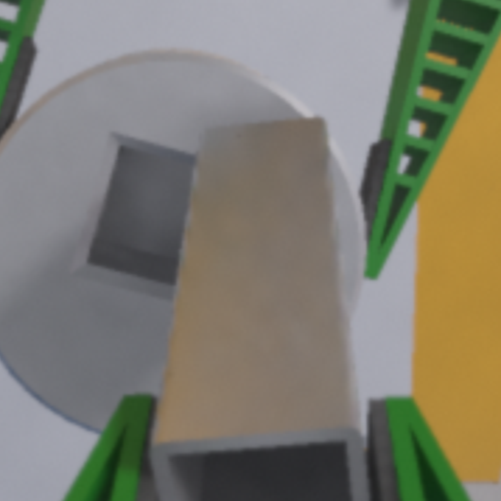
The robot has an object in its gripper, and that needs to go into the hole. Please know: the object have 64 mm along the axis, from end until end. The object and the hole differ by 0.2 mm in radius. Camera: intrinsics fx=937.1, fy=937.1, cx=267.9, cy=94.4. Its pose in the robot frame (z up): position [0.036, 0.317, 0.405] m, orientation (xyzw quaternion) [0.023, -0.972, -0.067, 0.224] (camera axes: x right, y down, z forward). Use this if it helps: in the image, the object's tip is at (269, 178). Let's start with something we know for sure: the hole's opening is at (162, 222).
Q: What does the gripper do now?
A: Swing the object's rear end 4.9° to the right and 20.8° toward the top of the picture, pivoting on its leading end. Turn it 23.7° clockwise, as seen from its rear end. Move the object 17.1 mm to the left and 7.9 mm toward the bottom of the picture. Then push it straight in.
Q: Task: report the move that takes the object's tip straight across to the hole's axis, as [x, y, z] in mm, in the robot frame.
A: [15.6, 9.1, -5.4]
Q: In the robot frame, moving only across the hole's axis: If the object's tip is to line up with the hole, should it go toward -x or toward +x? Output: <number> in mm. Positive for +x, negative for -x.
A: 15.6
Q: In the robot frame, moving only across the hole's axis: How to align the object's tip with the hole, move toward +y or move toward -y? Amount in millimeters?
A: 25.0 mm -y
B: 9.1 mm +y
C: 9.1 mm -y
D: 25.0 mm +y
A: B
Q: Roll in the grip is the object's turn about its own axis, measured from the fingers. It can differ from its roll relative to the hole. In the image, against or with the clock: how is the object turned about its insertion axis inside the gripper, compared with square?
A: against the clock
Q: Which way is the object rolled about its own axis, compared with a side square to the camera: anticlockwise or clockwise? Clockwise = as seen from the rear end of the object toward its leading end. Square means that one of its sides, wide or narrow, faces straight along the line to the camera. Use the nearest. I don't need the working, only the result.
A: anticlockwise
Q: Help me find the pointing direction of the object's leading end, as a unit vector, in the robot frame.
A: [-0.40, -0.31, -0.86]
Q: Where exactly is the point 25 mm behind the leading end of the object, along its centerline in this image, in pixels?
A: (268, 271)
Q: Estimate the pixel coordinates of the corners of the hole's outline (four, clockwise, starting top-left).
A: (118, 146), (239, 179), (205, 297), (84, 266)
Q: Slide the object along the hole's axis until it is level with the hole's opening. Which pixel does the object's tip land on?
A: (266, 173)
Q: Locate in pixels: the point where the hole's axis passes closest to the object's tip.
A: (161, 228)
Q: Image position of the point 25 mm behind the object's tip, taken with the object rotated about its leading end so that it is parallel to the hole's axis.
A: (285, 208)
